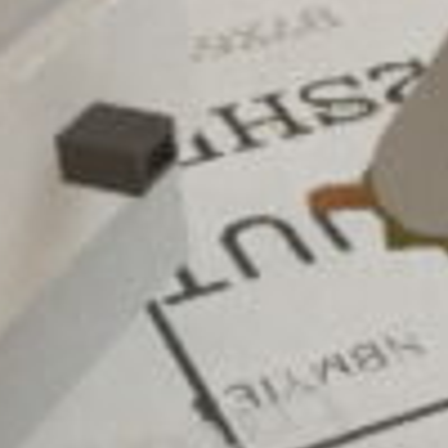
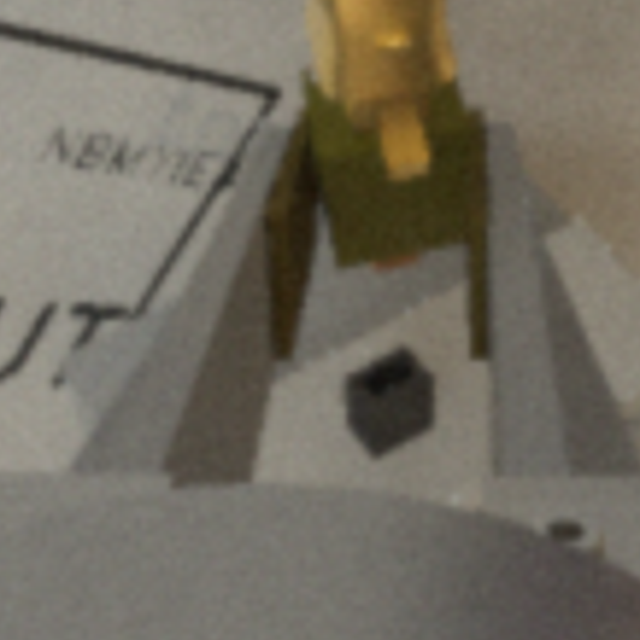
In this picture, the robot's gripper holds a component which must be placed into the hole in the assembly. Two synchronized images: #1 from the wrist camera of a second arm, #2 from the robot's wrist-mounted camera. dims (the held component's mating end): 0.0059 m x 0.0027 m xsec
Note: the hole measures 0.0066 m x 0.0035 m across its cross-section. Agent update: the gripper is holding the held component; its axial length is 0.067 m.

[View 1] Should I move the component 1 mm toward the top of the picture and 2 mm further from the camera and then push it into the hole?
Not yet. Tilt the component's tail end 13.3° toward the bottom of the picture, pivoting on its tip. Twist it 21.2° anticlockwise, as seen from its tail end. Then make that move, and slide it straight in.
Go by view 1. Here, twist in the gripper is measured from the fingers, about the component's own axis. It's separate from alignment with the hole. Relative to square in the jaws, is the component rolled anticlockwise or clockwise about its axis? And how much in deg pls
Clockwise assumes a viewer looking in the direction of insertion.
Can't tell exactly from this view: probably between 12.0° clockwise and 20.0° anticlockwise. I'd look again from closer, or from another side.
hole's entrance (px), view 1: [160, 157]
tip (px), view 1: [316, 198]
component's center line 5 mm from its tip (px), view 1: [352, 196]
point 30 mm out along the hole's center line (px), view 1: [366, 198]
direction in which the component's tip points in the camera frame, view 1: [-0.94, 0.06, 0.35]
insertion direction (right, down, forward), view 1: [-0.92, -0.17, 0.35]
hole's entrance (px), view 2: [387, 376]
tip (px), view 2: [395, 258]
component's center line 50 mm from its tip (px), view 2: [380, 34]
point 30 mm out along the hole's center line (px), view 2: [378, 235]
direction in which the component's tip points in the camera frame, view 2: [0.00, 0.42, 0.91]
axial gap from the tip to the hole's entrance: 24 mm
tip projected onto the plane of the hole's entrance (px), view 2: [401, 369]
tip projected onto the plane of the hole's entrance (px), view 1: [151, 165]
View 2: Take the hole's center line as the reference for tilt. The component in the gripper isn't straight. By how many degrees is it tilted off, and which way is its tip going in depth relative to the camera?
13.3°, tip away from the camera
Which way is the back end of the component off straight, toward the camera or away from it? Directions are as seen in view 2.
Toward the camera, by 13.3°.
